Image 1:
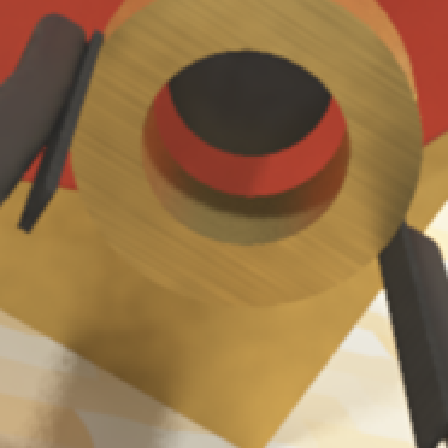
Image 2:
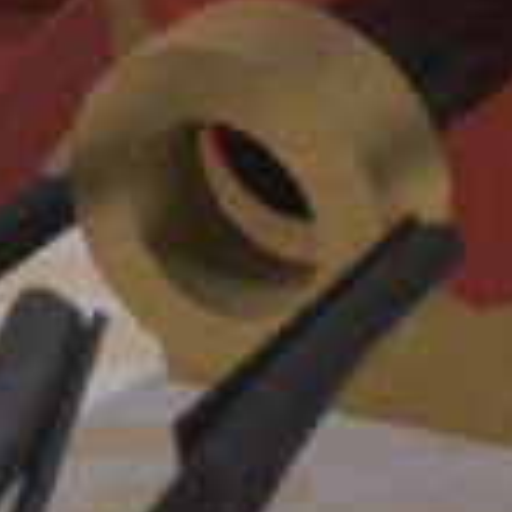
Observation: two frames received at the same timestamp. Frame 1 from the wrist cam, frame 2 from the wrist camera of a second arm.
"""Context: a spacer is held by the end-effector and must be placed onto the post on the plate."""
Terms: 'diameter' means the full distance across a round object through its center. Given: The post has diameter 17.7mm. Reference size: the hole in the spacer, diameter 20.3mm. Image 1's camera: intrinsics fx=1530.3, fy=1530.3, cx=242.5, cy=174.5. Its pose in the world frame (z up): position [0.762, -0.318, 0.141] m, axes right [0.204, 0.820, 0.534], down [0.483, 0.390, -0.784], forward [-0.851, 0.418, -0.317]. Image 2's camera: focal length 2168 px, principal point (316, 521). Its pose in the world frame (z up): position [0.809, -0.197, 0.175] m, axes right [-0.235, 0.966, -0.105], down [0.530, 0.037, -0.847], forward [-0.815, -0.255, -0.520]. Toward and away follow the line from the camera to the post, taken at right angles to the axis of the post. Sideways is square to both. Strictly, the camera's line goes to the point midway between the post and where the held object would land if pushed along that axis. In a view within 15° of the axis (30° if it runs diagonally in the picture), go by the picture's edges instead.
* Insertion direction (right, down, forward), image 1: [0.05, -0.35, 0.94]
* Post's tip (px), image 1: (250, 77)
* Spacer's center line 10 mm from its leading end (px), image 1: (246, 140)
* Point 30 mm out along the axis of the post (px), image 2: (109, 265)
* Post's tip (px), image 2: (289, 136)
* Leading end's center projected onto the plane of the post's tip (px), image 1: (252, 99)
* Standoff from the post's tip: 2 mm
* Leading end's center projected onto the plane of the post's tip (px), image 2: (304, 157)
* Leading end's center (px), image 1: (251, 106)

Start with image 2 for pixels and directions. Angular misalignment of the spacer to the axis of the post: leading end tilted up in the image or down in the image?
Up
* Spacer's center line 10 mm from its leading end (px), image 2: (237, 211)
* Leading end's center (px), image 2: (291, 166)

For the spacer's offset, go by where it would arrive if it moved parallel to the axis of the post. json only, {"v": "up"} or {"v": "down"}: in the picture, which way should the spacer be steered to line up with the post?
{"v": "up"}

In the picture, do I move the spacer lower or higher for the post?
Move it higher in the picture.
